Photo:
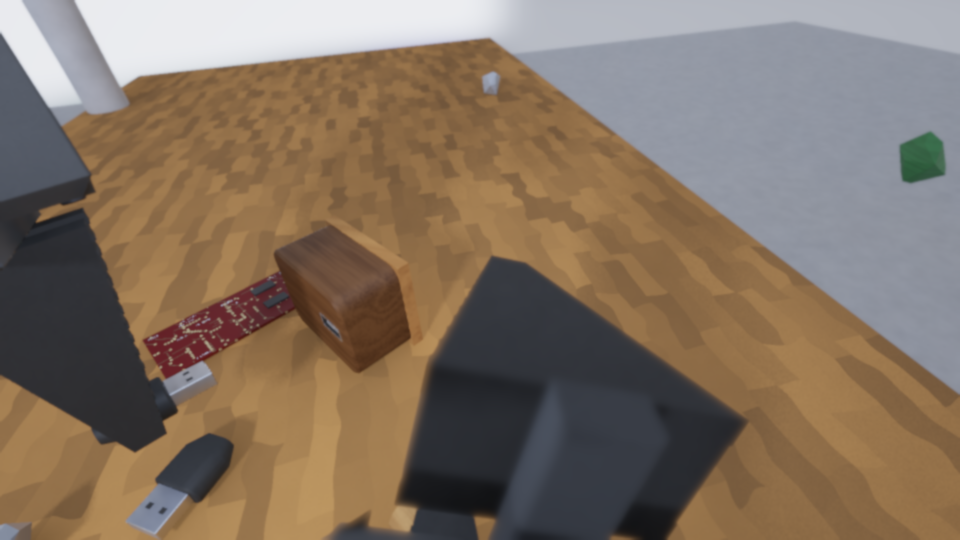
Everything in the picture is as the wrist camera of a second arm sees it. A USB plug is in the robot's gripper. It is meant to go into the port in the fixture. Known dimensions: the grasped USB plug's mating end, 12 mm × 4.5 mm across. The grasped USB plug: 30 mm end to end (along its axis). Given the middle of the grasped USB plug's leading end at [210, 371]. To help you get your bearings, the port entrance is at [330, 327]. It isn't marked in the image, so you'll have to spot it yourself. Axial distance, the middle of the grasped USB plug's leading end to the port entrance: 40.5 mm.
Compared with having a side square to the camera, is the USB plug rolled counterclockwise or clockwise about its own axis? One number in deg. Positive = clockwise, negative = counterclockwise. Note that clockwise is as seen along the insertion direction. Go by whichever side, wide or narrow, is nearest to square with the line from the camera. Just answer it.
23
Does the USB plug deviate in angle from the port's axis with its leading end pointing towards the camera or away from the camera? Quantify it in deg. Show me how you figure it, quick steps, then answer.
If it were straight, the USB plug would be seen about 90° from end-on
It's seen about 88° from end-on
Its tail end leans 90 - 88 = 2° towards the camera, so its leading end points away from the camera
So: 2° away
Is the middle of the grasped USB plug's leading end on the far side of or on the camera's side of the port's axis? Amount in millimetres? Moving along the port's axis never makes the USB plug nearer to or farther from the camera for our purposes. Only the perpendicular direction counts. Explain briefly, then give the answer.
Leading end at [210, 371], port at [330, 327]
Gap along the axis ≈ 40.5 mm
Pushed straight in, it lands at [324, 307]
Its miss has a component of 4.8 px towards the camera
Scale that way ≈ 0.65 px/mm
Offset = 4.8 / 0.65 = 7.4 mm
So: 7.4 mm to the camera's side
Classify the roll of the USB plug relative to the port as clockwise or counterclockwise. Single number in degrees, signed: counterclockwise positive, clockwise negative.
16
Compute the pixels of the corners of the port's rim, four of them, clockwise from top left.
[321, 314], [337, 330], [341, 339], [324, 324]
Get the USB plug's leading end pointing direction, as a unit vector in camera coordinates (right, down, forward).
[0.71, -0.42, 0.57]
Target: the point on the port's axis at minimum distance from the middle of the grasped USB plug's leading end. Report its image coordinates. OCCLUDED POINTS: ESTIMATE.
[222, 391]
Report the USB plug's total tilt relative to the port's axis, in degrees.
3
